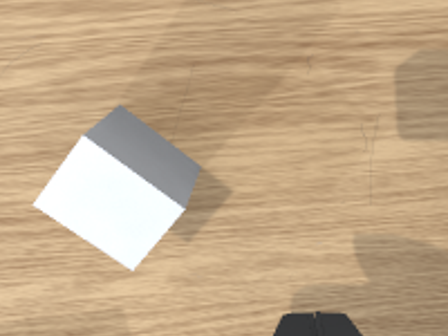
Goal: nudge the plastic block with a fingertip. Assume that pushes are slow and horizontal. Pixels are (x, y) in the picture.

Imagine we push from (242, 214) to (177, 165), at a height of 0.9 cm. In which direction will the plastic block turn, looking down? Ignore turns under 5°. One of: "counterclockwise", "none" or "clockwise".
counterclockwise
